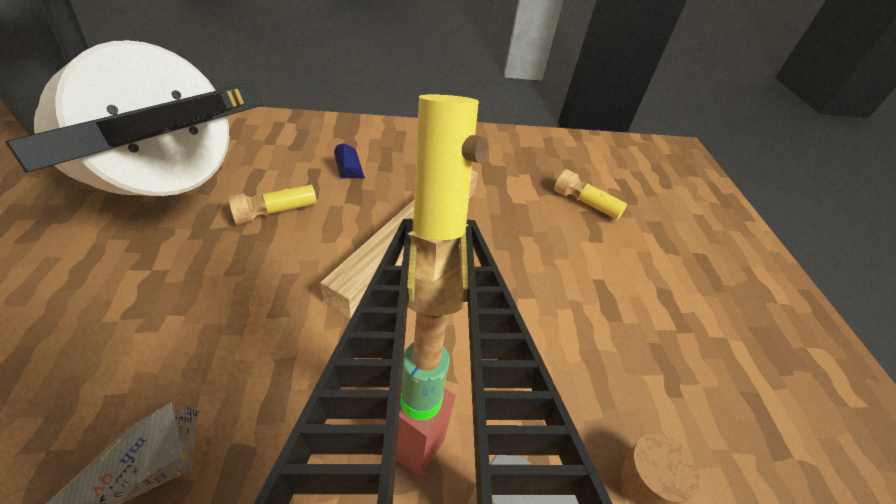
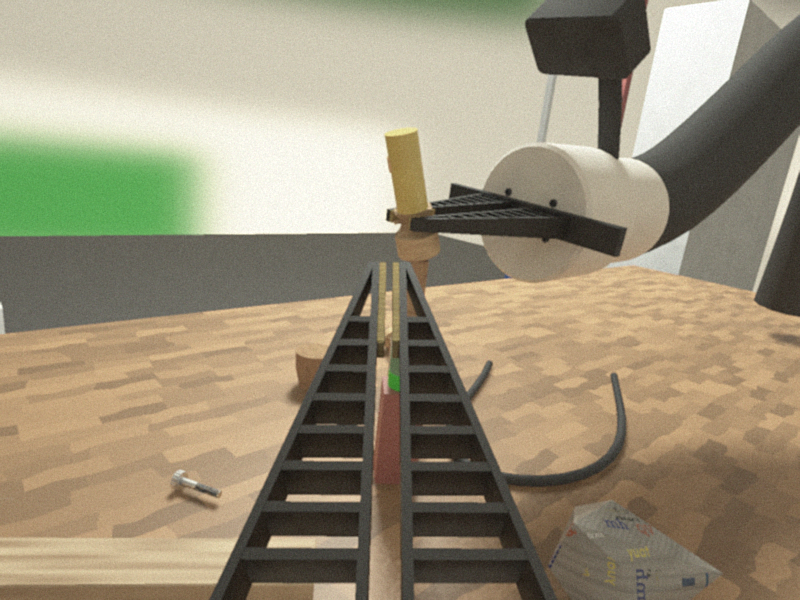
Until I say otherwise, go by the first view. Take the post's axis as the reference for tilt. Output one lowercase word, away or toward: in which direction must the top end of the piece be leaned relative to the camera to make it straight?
toward
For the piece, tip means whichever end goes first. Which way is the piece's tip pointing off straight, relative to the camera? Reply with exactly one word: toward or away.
toward
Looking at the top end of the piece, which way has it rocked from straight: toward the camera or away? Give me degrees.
Away from the camera, 20°
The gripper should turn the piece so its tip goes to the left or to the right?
So the tip goes to the left.
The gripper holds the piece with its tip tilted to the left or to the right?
The tip is tilted to the right.
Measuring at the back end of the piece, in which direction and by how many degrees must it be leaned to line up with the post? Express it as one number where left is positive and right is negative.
-3°
